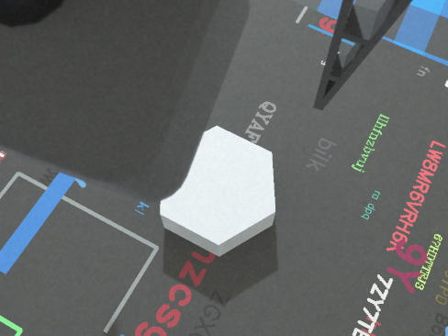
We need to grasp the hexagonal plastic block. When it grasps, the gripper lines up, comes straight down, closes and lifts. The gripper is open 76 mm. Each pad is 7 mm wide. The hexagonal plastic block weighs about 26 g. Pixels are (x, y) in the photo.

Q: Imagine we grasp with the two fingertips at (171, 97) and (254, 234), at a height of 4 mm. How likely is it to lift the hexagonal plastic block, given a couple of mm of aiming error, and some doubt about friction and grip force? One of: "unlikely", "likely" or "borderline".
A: borderline
